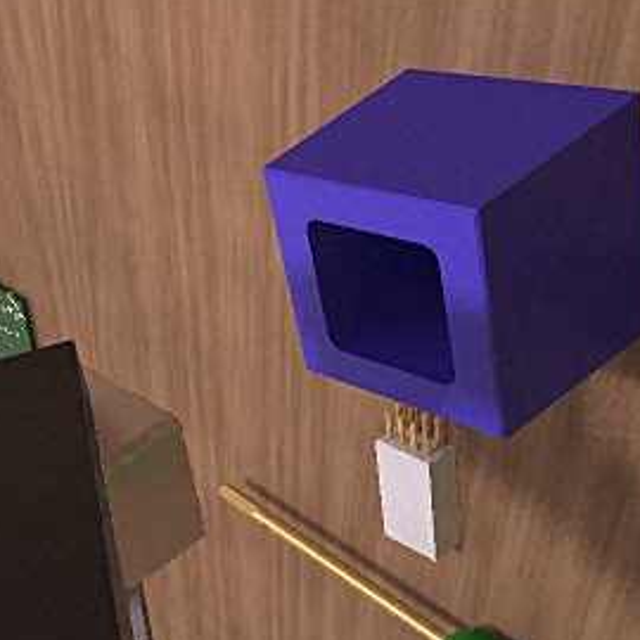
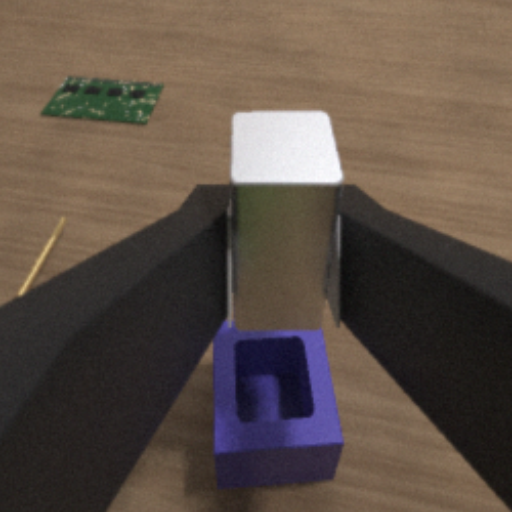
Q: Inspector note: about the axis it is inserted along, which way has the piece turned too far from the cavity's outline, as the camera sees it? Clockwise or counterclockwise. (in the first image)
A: clockwise
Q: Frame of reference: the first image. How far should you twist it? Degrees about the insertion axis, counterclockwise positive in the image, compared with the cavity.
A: +4
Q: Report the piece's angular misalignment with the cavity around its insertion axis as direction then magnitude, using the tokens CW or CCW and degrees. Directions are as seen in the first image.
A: CW 4
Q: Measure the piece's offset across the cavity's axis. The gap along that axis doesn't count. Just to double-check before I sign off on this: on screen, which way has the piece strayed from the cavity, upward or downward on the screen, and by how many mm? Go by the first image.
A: Upward, 2.5 mm
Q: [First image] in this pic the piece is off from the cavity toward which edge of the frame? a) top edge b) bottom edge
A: a
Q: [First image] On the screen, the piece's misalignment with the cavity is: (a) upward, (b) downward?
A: (a) upward
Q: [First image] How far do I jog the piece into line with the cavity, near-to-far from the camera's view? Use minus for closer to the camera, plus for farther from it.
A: -2.6 mm
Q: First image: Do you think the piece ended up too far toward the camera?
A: No
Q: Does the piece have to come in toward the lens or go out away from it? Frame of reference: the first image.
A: in
